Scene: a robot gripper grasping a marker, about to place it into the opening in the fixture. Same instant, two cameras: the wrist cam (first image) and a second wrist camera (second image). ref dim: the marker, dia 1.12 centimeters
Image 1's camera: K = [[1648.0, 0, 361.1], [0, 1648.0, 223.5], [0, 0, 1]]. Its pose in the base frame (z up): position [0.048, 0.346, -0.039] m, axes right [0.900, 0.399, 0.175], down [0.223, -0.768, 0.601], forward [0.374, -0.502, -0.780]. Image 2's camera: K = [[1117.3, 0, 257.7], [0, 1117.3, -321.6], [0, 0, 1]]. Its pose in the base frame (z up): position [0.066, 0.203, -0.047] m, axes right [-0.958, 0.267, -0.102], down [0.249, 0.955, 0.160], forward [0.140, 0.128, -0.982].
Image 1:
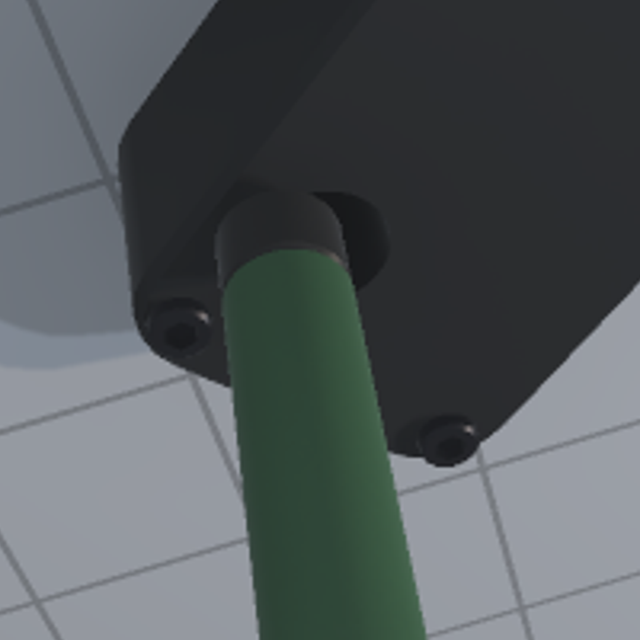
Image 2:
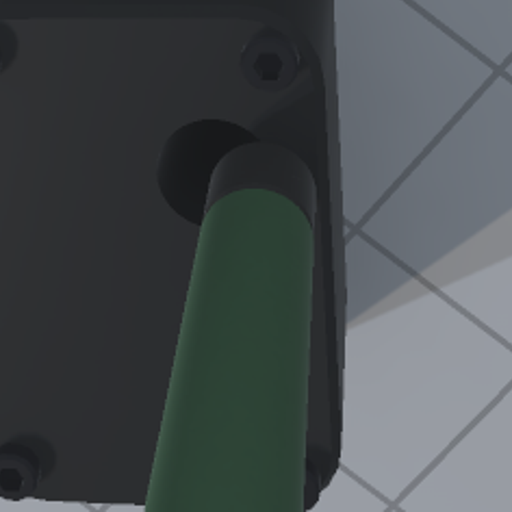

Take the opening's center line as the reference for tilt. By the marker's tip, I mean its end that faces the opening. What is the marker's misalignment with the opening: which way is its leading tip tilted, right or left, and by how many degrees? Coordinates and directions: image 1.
Right, 2 degrees
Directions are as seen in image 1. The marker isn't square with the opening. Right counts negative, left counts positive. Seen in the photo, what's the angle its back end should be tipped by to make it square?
-2°
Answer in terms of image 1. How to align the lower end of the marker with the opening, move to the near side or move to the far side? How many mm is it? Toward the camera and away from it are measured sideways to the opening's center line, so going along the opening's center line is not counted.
4.0 mm to the far side
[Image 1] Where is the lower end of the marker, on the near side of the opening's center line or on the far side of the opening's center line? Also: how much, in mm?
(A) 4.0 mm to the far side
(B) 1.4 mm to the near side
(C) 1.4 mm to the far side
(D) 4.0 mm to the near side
D
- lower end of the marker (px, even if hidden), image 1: (277, 234)
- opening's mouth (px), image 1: (321, 248)
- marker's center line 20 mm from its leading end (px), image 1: (302, 388)
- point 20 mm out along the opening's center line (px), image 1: (359, 398)
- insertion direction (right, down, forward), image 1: [-0.17, -0.60, 0.78]
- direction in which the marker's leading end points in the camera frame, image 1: [-0.14, -0.61, 0.78]
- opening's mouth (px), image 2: (215, 174)
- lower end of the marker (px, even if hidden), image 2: (263, 186)
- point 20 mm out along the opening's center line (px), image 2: (184, 306)
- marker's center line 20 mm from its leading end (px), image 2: (247, 318)
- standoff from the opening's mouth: 1.5 mm
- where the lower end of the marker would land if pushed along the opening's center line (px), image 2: (264, 177)
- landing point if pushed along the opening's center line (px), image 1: (275, 223)
